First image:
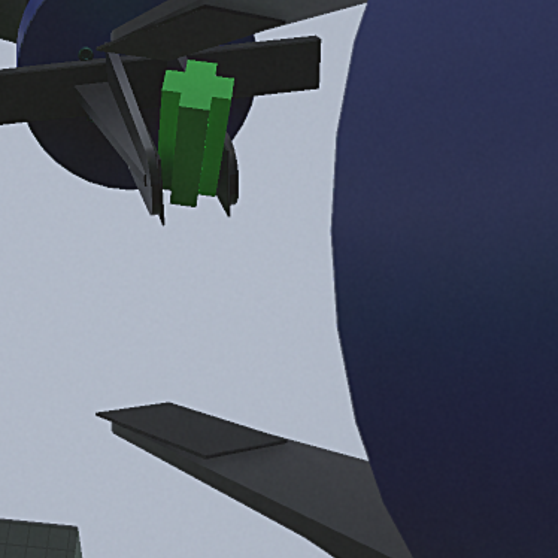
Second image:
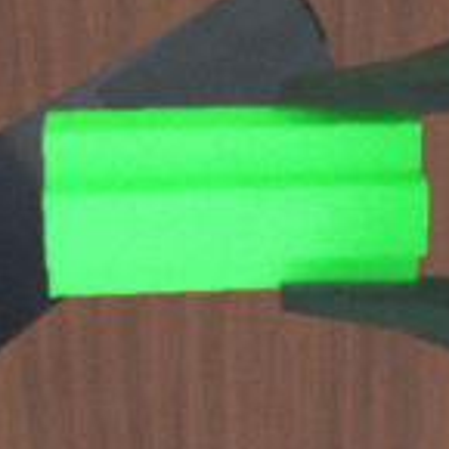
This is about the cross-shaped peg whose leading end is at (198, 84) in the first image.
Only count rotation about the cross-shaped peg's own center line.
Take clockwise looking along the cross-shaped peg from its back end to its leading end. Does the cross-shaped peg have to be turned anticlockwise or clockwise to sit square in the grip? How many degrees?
Clockwise, 18°

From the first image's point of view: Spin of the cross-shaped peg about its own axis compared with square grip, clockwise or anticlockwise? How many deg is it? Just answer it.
Clockwise, 18°

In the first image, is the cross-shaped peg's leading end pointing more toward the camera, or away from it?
Toward

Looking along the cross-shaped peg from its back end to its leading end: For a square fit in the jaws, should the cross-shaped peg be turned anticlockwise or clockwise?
Clockwise
